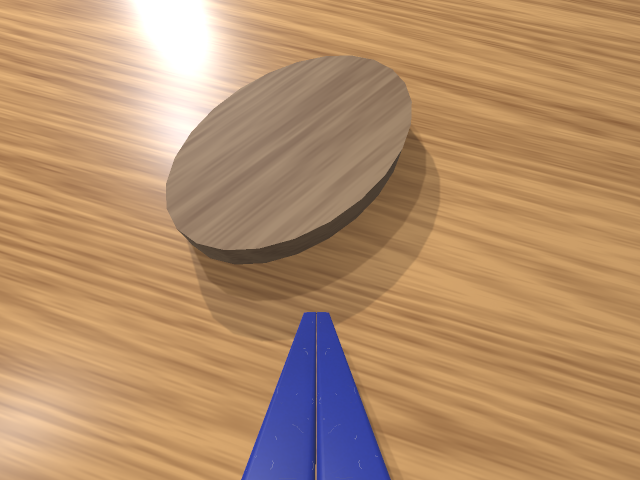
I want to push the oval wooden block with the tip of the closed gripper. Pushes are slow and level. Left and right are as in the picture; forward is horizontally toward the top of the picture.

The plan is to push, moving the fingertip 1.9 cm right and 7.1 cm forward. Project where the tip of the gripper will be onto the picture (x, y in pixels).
(355, 173)

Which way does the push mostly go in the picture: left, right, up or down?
up

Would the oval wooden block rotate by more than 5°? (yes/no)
yes

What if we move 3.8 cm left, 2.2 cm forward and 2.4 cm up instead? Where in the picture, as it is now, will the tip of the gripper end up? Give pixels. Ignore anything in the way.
(215, 249)
